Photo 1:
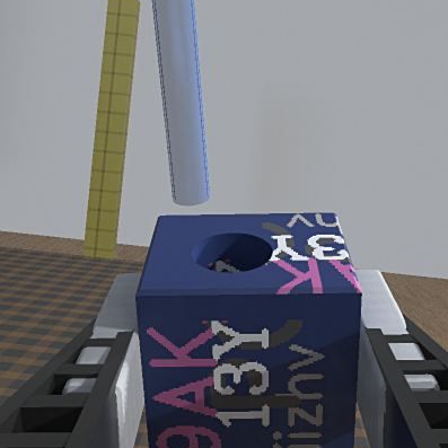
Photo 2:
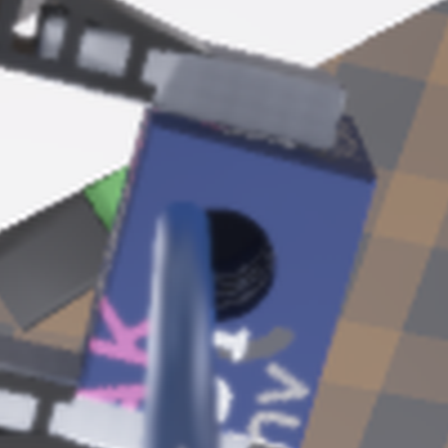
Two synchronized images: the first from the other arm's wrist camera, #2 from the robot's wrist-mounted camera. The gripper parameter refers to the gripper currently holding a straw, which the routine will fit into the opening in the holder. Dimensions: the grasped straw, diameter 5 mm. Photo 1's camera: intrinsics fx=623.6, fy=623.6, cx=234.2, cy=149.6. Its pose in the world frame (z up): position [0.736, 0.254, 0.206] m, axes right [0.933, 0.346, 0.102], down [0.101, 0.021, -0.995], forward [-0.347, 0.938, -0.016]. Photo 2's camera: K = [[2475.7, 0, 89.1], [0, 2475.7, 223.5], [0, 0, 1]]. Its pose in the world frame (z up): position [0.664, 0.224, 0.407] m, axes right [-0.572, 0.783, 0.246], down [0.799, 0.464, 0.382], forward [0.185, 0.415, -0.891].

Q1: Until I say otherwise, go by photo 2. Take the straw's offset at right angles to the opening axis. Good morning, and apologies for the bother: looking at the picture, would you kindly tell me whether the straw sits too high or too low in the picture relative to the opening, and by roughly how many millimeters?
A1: Too high, by 6 mm

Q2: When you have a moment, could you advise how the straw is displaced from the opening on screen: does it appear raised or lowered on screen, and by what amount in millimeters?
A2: Raised, 6 mm

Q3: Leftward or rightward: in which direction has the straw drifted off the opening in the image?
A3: Leftward

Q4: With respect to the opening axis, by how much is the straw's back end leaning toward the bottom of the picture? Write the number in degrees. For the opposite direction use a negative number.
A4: -2.2
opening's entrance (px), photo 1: (232, 251)
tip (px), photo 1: (191, 197)
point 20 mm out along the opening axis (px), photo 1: (228, 120)
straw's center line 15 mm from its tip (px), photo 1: (181, 87)
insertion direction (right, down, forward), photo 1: [0.02, 0.94, 0.34]
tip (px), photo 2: (182, 226)
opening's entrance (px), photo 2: (217, 265)
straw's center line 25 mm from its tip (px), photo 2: (182, 274)
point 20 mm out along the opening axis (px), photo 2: (220, 311)
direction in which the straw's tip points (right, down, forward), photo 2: [0.04, -0.16, 0.99]
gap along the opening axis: 11 mm
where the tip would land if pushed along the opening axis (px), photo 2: (182, 204)
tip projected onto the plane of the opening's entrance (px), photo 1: (195, 269)
